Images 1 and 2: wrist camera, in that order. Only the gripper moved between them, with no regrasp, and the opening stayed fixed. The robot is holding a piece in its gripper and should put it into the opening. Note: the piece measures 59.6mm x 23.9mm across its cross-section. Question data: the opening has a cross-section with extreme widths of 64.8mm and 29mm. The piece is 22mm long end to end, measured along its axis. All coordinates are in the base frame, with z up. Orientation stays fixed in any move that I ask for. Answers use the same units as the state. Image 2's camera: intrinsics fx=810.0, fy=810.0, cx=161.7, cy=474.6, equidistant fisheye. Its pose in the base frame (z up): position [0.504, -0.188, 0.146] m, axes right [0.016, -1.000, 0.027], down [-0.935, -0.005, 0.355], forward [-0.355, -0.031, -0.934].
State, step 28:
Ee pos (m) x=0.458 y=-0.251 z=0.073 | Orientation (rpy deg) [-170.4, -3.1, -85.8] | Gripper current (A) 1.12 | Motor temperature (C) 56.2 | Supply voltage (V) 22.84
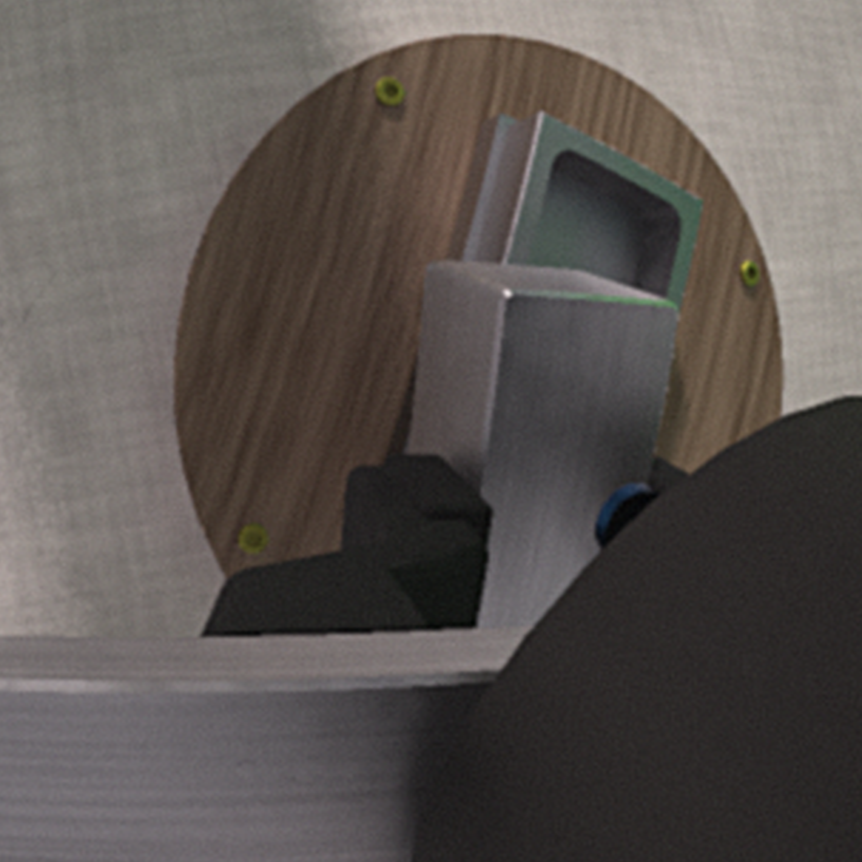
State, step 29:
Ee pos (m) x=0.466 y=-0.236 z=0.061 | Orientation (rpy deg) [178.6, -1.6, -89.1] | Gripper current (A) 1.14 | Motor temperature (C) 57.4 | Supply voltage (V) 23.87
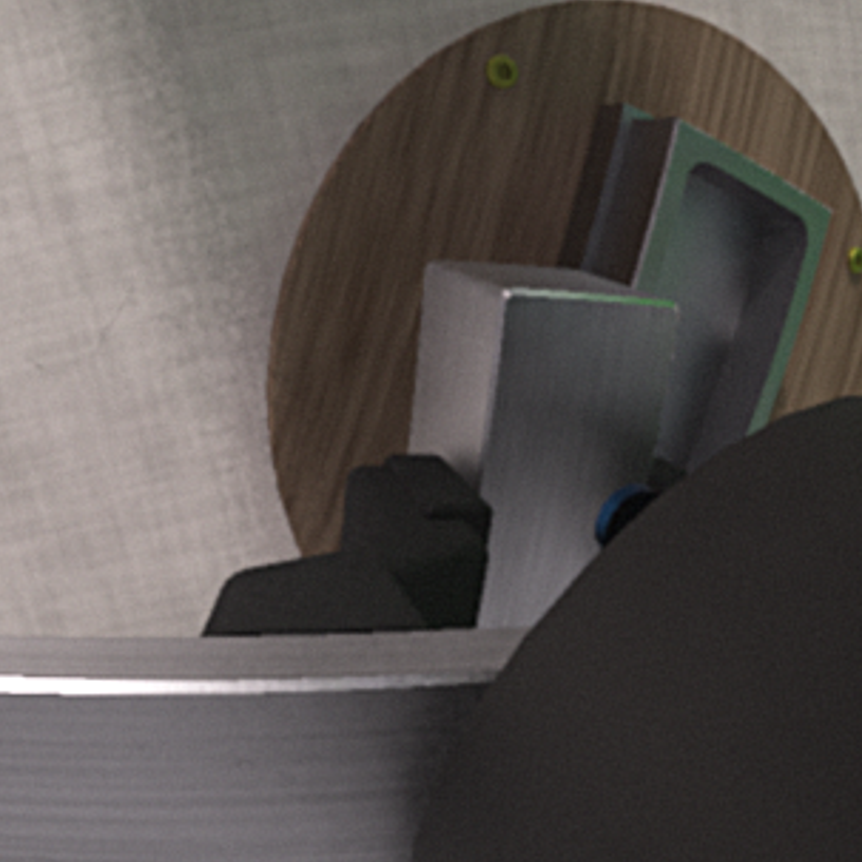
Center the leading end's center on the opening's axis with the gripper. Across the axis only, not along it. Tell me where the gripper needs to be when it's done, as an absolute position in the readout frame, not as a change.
x=0.480 y=-0.275 z=0.061
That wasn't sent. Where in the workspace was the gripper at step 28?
x=0.458 y=-0.251 z=0.073
